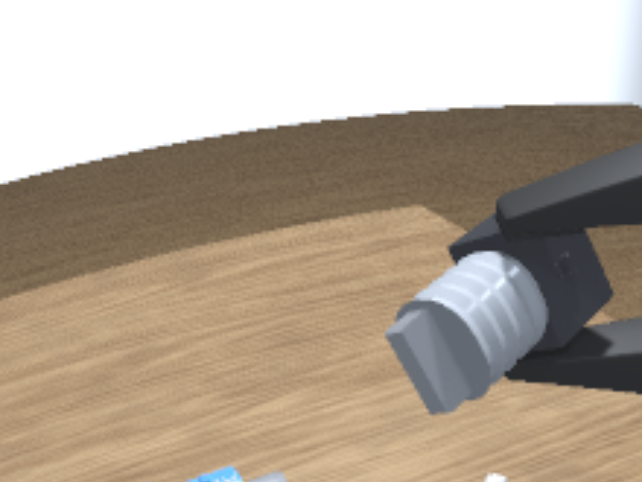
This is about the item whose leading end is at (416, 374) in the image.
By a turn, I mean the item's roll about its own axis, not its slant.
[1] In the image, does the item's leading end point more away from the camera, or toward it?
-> toward
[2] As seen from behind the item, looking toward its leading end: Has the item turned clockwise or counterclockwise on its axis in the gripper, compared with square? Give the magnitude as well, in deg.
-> clockwise, 31°
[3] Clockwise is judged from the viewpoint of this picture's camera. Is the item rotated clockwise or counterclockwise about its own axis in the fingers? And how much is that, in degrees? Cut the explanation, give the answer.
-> counterclockwise, 31°
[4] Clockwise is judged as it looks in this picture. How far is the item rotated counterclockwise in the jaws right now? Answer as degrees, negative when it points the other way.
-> 31
